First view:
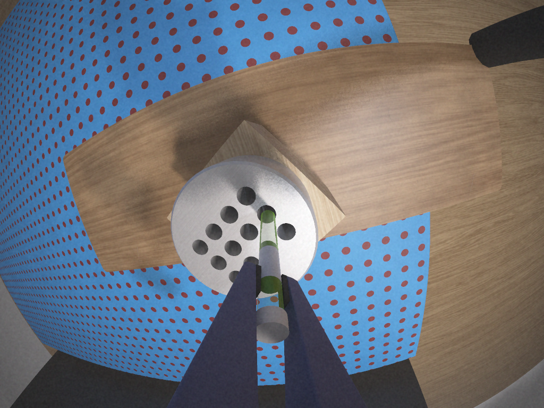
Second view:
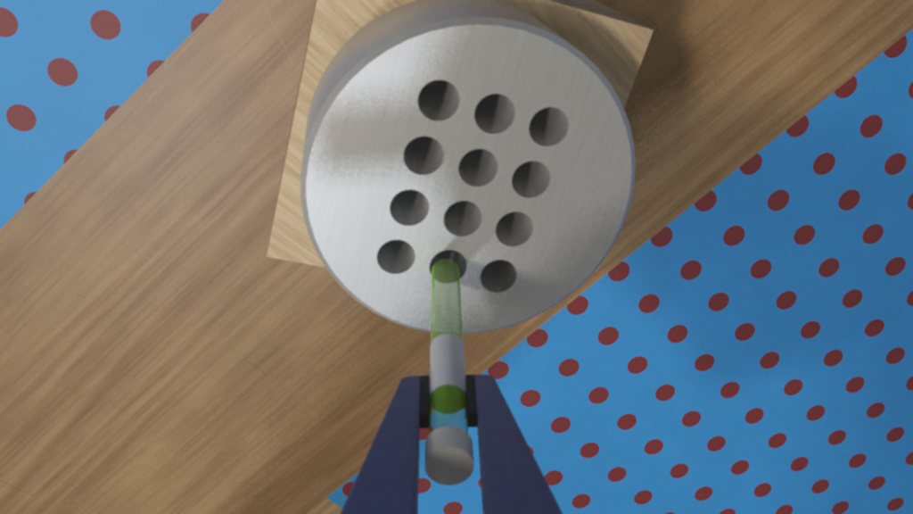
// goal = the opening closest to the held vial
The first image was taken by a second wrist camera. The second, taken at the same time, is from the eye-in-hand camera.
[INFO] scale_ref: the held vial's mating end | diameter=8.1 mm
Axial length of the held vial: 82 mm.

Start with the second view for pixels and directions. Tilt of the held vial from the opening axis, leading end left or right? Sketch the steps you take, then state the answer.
Leading end at (445, 270)
50 mm back along its center line: (447, 370)
If it were straight, that would be at (472, 369)
The difference has a component of 24.3 px left
At about 4.27 px/mm, that's 24.3 / 4.27 = 5.7 mm
Its back end leans asin(5.7 / 50) = 7° that way, so its leading end points right
Answer: Right
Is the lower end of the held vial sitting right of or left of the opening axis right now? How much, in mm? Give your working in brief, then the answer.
Leading end at (445, 270), opening at (448, 266)
Gap along the axis ≈ 1.7 mm
Pushed straight in, it lands at (444, 267)
Its miss has a component of 3.5 px left
Scale that way ≈ 3.4 px/mm
Offset = 3.5 / 3.4 = 1.0 mm
Answer: 1.0 mm left
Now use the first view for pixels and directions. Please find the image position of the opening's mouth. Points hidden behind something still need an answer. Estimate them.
(266, 214)
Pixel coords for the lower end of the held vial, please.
(267, 216)
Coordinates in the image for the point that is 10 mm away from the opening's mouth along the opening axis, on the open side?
(264, 220)
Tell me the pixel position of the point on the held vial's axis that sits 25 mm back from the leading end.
(268, 236)
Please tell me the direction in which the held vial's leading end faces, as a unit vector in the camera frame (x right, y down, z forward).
[-0.03, -0.34, 0.94]
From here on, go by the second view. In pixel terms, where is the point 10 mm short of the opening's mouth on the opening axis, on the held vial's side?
(452, 283)
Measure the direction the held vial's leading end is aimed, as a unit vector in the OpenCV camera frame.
[-0.01, -0.44, 0.90]
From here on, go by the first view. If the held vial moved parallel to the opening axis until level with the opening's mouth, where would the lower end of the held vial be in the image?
(268, 215)
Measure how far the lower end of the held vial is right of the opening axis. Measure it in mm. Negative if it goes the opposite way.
1.0
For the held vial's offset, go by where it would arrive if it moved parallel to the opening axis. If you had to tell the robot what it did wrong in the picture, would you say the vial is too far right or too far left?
I'd say it's too far right.
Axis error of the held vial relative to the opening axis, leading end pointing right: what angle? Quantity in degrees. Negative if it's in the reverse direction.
-7
